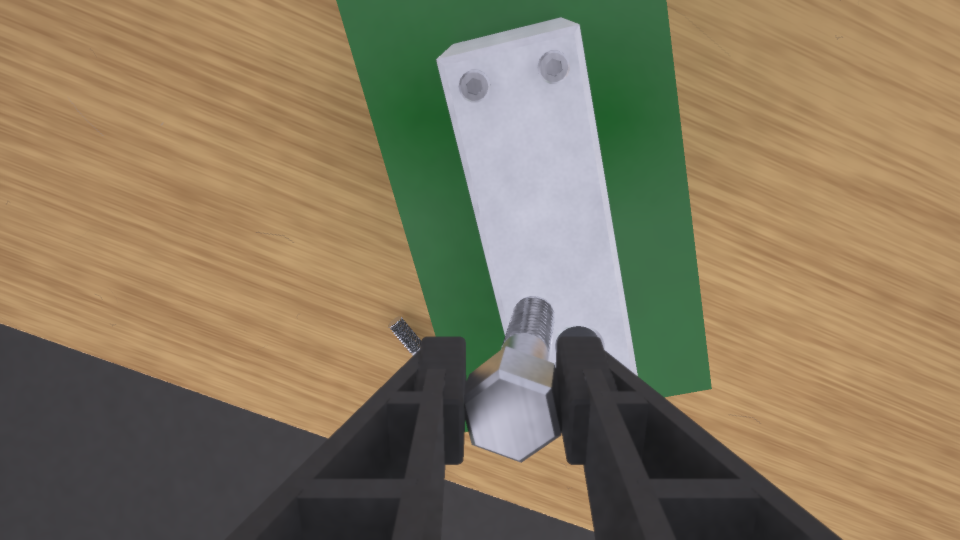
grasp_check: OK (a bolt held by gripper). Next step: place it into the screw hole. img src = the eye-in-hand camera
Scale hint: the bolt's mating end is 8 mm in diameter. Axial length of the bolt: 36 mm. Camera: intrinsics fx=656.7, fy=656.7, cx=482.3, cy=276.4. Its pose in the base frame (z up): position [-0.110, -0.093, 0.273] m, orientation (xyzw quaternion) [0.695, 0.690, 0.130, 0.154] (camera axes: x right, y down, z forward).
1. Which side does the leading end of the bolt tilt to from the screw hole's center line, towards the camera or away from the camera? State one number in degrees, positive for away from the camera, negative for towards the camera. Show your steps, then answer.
If it were straight, the bolt would be seen about 27° from end-on
It's seen about 23° from end-on
Its rear end leans 27 - 23 = 4° towards the camera, so its leading end points away from the camera
Answer: 4

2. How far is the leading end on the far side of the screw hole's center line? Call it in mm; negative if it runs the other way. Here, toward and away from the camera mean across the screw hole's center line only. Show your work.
Leading end at (533, 315), screw hole at (577, 348)
Gap along the axis ≈ 7.0 mm
Pushed straight in, it lands at (532, 299)
Its miss has a component of 55.0 px towards the camera
Scale that way ≈ 4.52 px/mm
Offset = 55.0 / 4.52 = 12.2 mm
Answer: -12.2

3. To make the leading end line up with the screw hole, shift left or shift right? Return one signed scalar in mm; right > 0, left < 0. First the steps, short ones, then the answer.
Leading end at (533, 315), screw hole at (577, 348)
Gap along the axis ≈ 7.0 mm
Pushed straight in, it lands at (532, 299)
Its miss has a component of 37.5 px left
Scale that way ≈ 5.1 px/mm
Offset = 37.5 / 5.1 = 7.4 mm
Answer: 7.4

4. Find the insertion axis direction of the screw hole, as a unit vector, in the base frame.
[0.00, 0.00, -1.00]

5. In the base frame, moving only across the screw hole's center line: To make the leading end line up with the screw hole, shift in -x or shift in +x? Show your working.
Move right ≈ 7.4 mm, along [-0.16, 0.99, 0.00]
Move away from the camera ≈ 12.2 mm, along [0.99, 0.16, 0.00]
x: 7.4 × -0.16 + 12.2 × 0.99 = 10.9 mm
Answer: +x

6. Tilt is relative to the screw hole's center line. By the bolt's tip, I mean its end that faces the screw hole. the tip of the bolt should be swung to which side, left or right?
left

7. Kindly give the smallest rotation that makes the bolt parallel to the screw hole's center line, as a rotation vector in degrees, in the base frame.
[-7, 4, 0]

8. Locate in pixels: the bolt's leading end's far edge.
(536, 333)

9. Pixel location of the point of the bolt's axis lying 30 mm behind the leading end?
(515, 396)

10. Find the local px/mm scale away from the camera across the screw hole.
4.4

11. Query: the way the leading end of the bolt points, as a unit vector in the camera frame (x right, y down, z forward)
[0.16, -0.33, 0.93]

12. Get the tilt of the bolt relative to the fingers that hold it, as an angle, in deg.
10 degrees

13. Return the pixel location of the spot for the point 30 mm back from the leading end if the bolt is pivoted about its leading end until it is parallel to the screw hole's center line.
(542, 409)
